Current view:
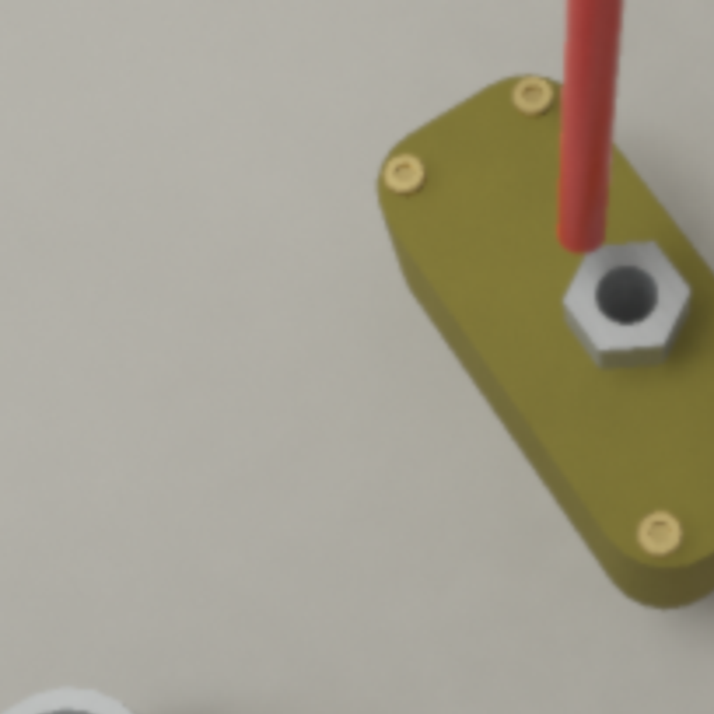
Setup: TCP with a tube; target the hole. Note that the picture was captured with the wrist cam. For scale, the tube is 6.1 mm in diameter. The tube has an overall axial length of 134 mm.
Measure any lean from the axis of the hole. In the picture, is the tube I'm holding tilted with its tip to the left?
Yes
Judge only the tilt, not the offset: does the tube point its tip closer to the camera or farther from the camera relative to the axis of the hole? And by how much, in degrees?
9° closer
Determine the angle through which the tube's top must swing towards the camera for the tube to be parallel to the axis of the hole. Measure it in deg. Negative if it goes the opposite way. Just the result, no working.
9
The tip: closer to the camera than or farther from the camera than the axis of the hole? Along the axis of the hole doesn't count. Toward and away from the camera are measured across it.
Farther
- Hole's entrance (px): x=626, y=295
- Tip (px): x=581, y=233
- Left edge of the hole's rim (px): x=594, y=297
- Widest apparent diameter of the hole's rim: 64 px
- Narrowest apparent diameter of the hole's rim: 59 px
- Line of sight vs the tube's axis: 32°
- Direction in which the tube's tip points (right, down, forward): [-0.06, 0.54, 0.84]
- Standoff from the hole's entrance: 7.5 mm
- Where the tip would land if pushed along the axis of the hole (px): x=583, y=255
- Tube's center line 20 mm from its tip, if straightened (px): x=575, y=166
